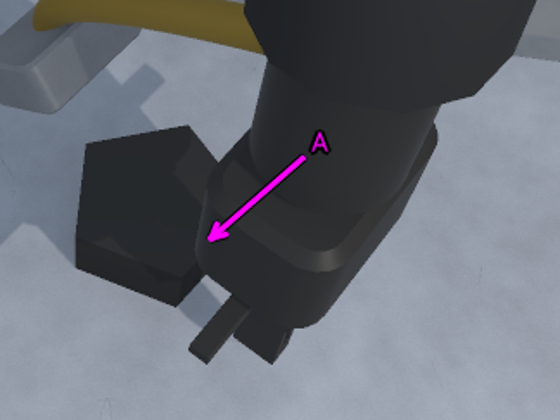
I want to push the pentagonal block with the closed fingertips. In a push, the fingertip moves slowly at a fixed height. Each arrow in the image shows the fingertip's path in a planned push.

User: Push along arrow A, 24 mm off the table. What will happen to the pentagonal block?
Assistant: It slides, and turns clockwise by about 30° (seen from above).
